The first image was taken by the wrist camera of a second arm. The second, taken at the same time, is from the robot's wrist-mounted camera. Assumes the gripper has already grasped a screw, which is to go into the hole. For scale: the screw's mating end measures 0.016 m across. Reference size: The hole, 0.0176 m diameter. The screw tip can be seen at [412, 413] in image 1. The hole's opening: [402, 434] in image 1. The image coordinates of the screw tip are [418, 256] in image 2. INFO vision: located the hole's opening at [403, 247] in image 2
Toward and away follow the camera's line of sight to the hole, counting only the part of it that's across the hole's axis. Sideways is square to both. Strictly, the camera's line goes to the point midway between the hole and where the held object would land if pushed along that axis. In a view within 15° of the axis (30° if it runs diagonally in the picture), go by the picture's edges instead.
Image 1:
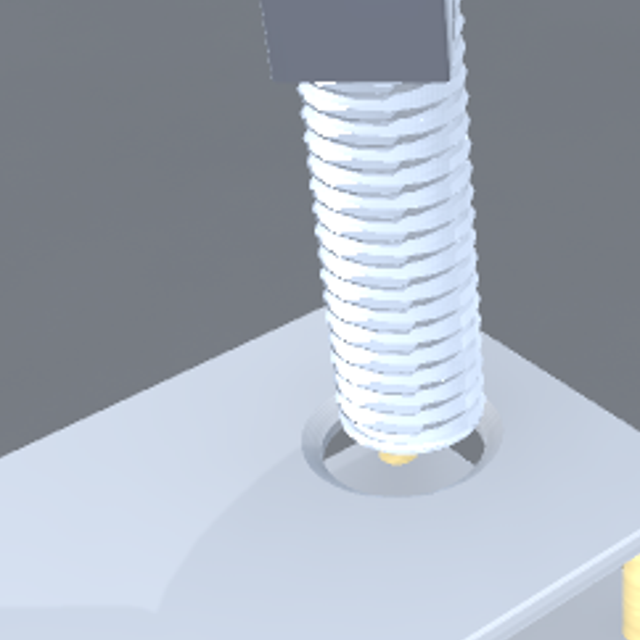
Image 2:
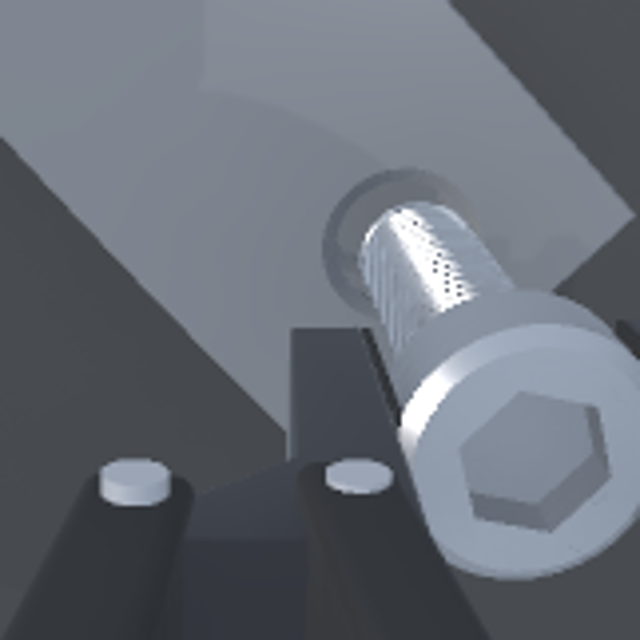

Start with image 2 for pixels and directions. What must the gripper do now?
Move the screw 1.1 mm to the left and 1.8 mm toward the viewer. Then guide it straight in.
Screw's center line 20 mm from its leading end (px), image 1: [398, 255]
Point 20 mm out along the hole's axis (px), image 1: [387, 276]
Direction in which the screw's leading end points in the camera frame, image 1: [-0.01, 0.77, 0.64]
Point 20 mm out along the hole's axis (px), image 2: [426, 289]
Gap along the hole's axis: 1.4 mm
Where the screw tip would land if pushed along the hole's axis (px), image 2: [416, 253]
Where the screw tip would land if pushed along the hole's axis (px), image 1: [413, 423]
